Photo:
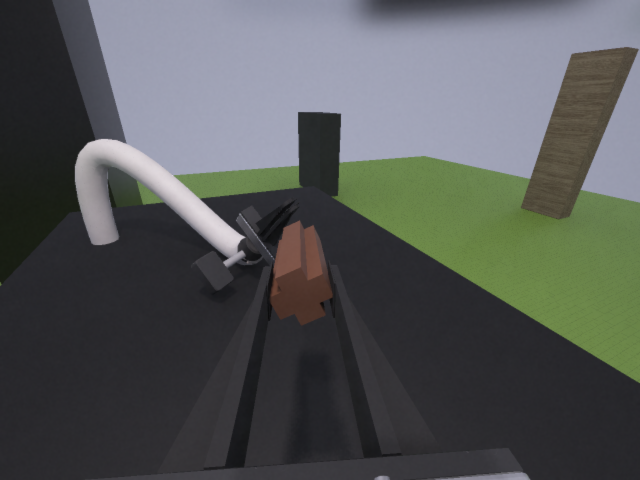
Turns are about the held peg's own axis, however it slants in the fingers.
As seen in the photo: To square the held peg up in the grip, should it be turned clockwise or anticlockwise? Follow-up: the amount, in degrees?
clockwise, 24°
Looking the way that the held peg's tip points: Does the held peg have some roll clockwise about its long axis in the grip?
no
